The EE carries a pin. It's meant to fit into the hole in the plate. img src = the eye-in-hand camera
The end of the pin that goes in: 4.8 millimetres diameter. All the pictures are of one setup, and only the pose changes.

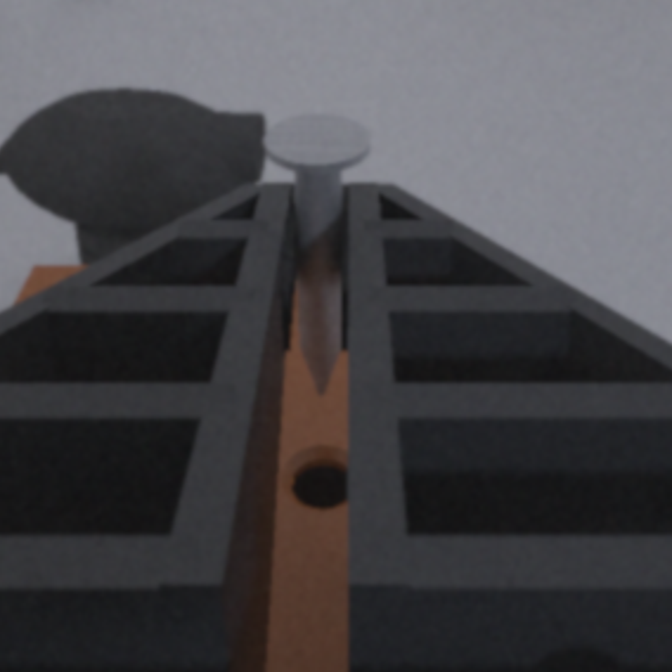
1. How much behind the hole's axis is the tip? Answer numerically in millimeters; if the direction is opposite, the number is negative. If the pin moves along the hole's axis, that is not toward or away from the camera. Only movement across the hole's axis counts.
0
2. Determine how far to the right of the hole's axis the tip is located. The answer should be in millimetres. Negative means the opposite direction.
0
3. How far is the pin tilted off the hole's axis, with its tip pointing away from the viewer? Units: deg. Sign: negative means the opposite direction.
0
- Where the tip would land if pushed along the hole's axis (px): [322, 476]

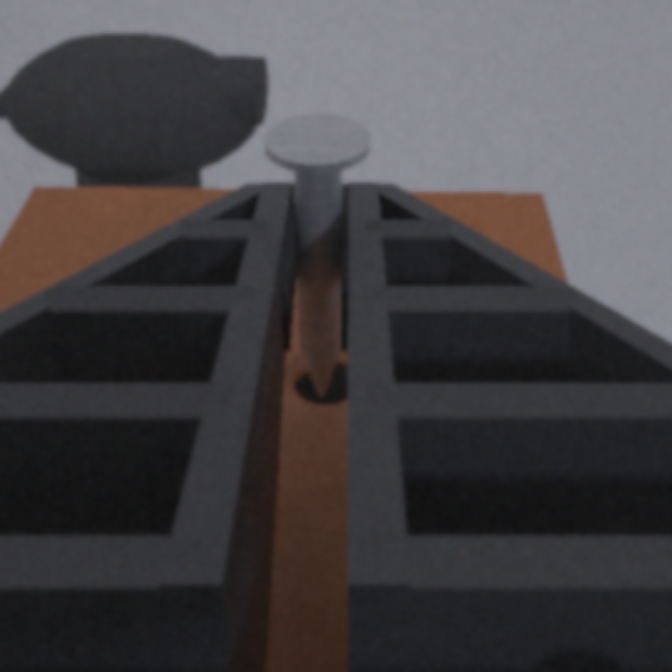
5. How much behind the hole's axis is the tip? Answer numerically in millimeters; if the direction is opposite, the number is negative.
-4
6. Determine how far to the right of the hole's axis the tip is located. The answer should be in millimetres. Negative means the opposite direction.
-1
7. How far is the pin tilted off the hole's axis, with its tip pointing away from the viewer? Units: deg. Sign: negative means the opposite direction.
0
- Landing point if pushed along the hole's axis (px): [321, 400]

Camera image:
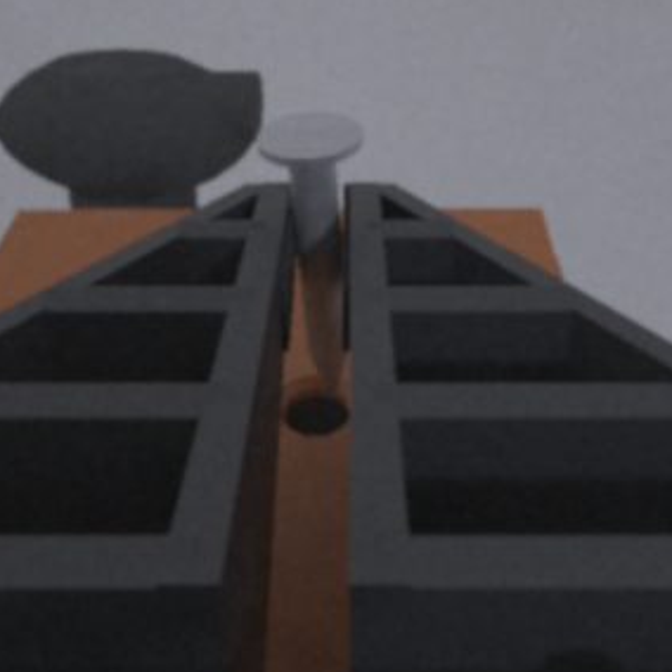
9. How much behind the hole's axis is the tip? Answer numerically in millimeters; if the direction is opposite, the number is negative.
0
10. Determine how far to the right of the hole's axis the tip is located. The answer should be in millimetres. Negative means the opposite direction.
2
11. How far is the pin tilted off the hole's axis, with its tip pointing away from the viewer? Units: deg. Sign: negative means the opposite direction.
-2
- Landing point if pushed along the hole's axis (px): [333, 403]

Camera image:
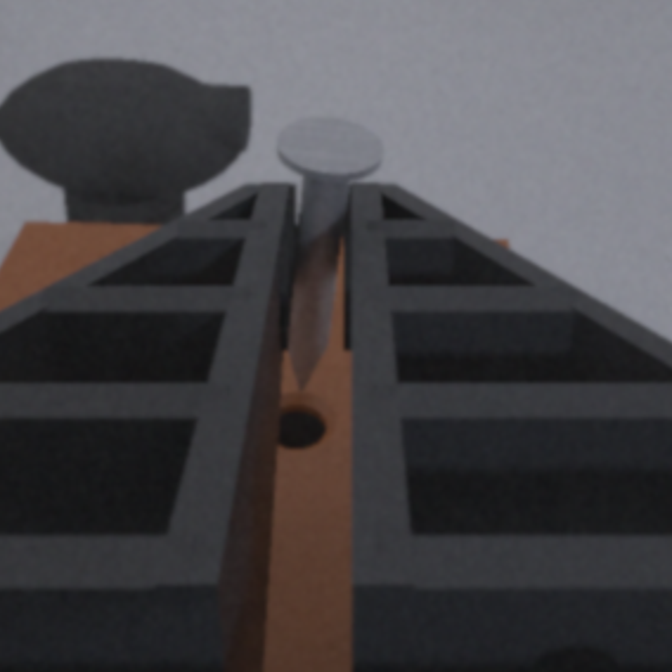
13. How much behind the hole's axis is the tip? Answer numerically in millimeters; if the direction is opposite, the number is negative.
-7
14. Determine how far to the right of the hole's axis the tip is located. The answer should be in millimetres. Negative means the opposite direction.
1
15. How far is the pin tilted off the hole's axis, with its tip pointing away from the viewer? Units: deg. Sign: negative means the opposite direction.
2
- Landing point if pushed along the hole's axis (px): [300, 465]

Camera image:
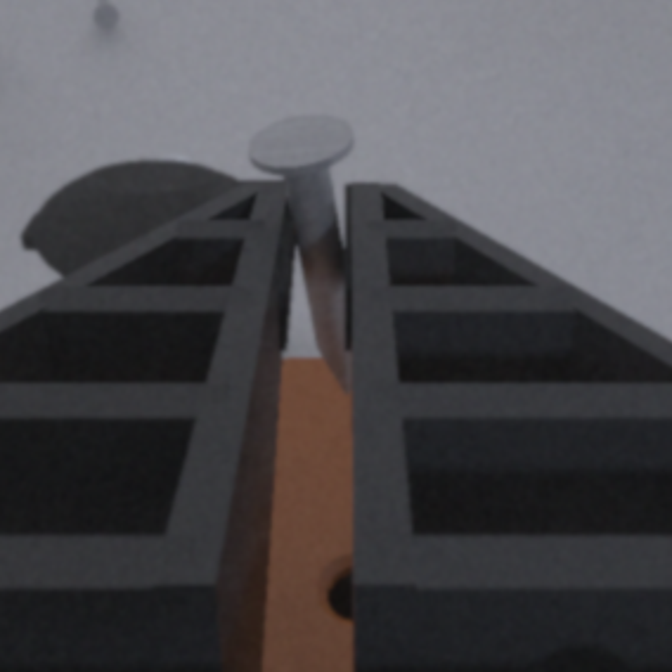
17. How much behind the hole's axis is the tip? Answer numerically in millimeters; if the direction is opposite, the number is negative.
4
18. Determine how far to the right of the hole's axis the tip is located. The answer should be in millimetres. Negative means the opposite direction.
0
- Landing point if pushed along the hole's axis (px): [358, 560]

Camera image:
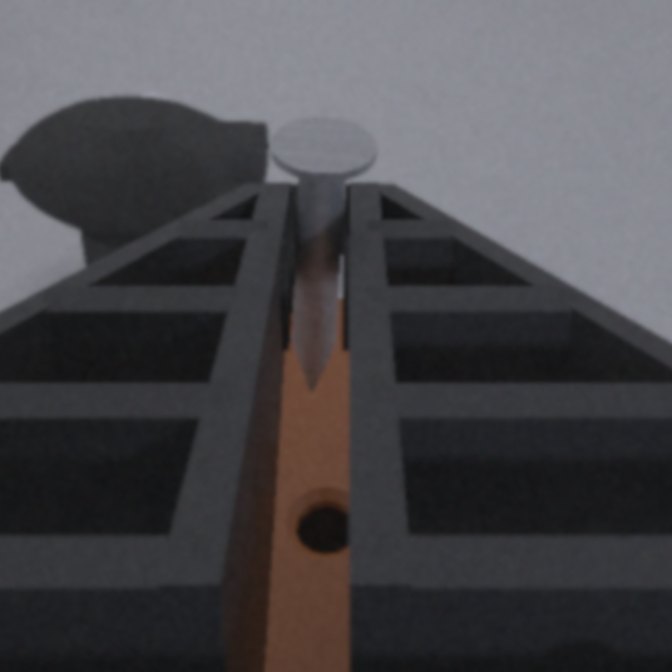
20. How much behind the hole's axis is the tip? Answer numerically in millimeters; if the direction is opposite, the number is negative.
2
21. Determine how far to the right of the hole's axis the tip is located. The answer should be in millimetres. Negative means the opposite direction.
-1
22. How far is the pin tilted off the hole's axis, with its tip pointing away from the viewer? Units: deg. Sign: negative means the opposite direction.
0
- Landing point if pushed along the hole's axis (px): [314, 510]

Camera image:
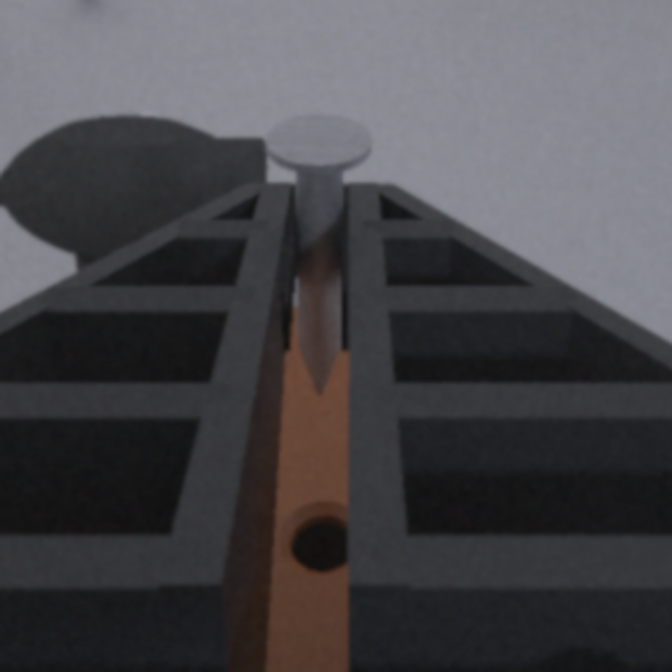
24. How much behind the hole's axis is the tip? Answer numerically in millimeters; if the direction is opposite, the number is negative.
7
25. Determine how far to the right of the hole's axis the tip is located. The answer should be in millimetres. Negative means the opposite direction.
1
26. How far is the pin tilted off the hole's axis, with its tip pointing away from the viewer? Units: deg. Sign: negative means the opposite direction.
0
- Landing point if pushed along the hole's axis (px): [324, 489]
